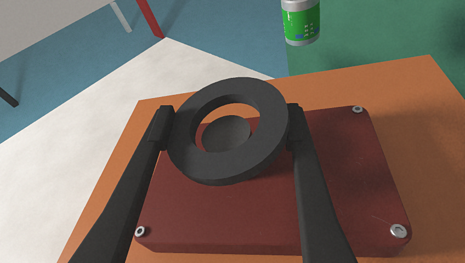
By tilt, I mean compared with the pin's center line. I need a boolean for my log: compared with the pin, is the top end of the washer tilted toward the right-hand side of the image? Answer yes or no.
no

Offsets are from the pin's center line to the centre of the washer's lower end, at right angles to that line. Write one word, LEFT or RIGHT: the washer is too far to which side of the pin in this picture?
RIGHT

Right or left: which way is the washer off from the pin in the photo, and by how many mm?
Right, 1.9 mm

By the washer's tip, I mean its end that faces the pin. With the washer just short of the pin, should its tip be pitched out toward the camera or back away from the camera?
Out toward the camera

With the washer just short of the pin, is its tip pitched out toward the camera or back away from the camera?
Back away from the camera

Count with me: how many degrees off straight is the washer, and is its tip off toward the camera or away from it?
3.0 degrees, away from the camera.
